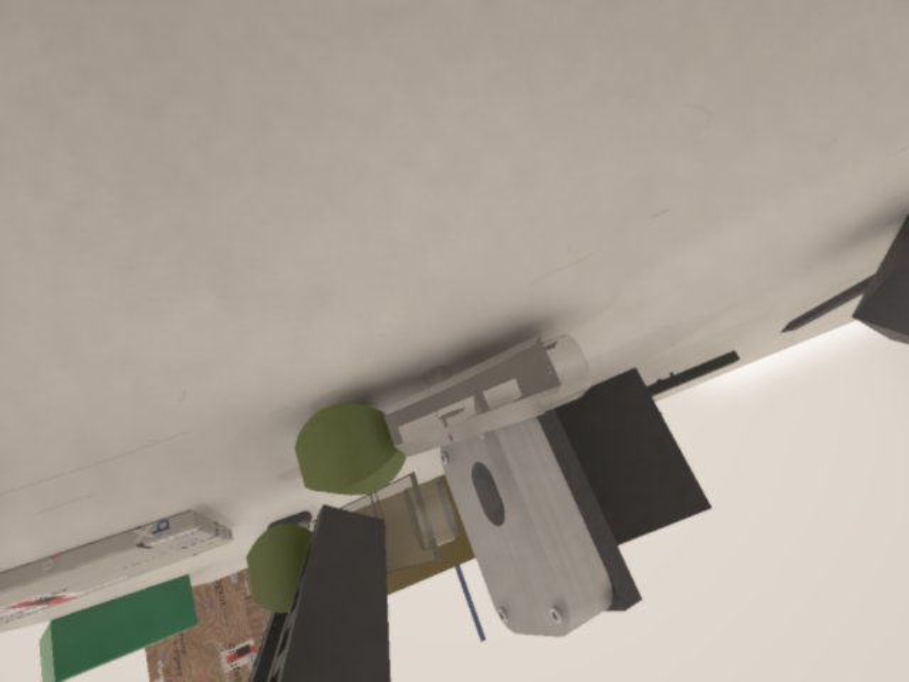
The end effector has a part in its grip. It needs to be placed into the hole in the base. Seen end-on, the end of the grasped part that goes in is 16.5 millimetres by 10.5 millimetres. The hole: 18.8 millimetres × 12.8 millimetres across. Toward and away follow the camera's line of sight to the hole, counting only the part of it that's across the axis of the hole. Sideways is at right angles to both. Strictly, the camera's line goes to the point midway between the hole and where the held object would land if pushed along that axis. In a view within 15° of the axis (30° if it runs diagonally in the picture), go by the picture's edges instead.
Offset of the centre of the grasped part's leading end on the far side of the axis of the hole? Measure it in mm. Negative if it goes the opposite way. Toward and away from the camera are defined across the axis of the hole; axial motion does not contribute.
-1.0
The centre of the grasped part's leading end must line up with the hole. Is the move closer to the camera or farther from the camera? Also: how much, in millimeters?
1.0 mm farther
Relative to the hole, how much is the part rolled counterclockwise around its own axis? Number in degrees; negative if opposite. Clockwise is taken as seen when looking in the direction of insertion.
-3
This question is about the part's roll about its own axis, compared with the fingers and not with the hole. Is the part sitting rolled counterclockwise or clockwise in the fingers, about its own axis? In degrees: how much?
19 degrees clockwise
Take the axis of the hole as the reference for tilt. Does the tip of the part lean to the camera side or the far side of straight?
It leans to the camera side, by 10°.
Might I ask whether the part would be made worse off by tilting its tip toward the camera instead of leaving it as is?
Yes
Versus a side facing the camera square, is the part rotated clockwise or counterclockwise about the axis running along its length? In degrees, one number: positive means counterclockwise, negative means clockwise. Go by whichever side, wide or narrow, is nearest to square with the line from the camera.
0
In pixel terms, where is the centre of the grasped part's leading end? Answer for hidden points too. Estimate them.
[447, 507]
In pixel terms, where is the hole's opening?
[487, 493]
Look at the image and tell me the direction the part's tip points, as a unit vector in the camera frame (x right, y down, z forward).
[0.91, -0.22, 0.35]
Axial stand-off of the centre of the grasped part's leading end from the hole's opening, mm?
13.7 mm
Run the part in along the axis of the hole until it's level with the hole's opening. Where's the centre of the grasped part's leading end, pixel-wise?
[488, 491]
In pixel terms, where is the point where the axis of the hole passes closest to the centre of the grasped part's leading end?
[446, 509]
